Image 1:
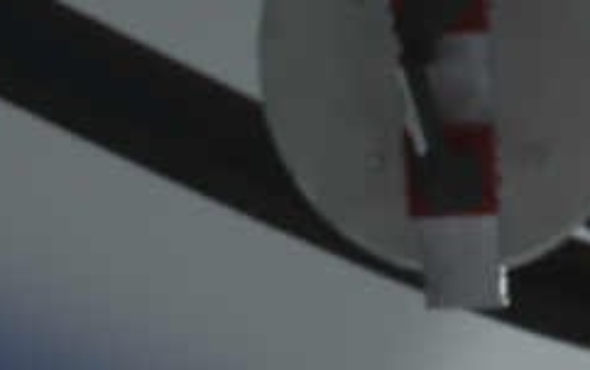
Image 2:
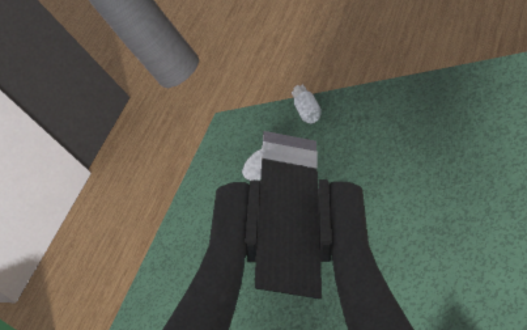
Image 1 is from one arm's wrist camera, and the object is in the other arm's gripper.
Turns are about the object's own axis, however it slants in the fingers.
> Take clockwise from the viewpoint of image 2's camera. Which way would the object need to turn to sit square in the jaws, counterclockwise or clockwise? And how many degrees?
counterclockwise, 13.9 degrees
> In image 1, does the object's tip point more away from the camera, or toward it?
toward
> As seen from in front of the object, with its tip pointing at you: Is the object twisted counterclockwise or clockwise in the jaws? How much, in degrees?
counterclockwise, 13.9 degrees
